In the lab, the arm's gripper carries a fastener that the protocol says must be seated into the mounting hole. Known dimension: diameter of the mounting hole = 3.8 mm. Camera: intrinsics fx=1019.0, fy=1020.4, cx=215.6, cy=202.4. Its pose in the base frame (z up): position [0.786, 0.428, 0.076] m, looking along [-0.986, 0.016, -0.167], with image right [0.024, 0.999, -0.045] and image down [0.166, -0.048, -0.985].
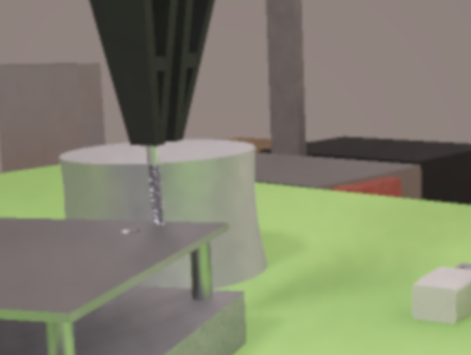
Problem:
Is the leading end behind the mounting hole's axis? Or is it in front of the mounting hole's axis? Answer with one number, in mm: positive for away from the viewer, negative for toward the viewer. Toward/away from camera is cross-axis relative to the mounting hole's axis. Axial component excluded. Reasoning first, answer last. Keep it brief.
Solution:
Leading end at (158, 223), mounting hole at (130, 231)
Gap along the axis ≈ 0.2 mm
Pushed straight in, it lands at (158, 224)
Its miss has a component of 4.9 px away from the viewer
Scale that way ≈ 0.79 px/mm
Offset = 4.9 / 0.79 = 6.2 mm
Answer: 6.2

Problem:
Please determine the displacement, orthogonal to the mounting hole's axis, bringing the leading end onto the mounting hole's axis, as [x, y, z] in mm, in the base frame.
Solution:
[6.6, -6.3, 0.0]

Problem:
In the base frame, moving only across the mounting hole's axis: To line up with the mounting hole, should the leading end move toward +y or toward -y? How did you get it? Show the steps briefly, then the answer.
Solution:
Move to the right ≈ -6.7 mm, along [-0.06, 1.00, 0.00]
Move away from the viewer ≈ -6.2 mm, along [-1.00, -0.06, 0.00]
y: -6.7 × 1.0 + -6.2 × -0.06 = -6.3 mm
Answer: -y

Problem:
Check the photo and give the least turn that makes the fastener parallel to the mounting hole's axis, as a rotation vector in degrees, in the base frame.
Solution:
[-2, -3, 0]

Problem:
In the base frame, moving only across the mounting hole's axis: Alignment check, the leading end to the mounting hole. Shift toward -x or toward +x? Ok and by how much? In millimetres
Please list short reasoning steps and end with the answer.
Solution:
Move to the right ≈ -6.7 mm, along [-0.06, 1.00, 0.00]
Move away from the viewer ≈ -6.2 mm, along [-1.00, -0.06, 0.00]
x: -6.7 × -0.06 + -6.2 × -1.0 = 6.6 mm
Answer: 6.6 mm +x

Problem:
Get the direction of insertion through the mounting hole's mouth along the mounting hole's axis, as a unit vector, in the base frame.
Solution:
[0.00, 0.00, -1.00]

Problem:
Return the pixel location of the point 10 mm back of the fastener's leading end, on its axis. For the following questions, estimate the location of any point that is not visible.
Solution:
(155, 183)

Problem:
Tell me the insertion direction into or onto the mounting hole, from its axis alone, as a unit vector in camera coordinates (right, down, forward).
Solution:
[0.04, 0.99, 0.17]
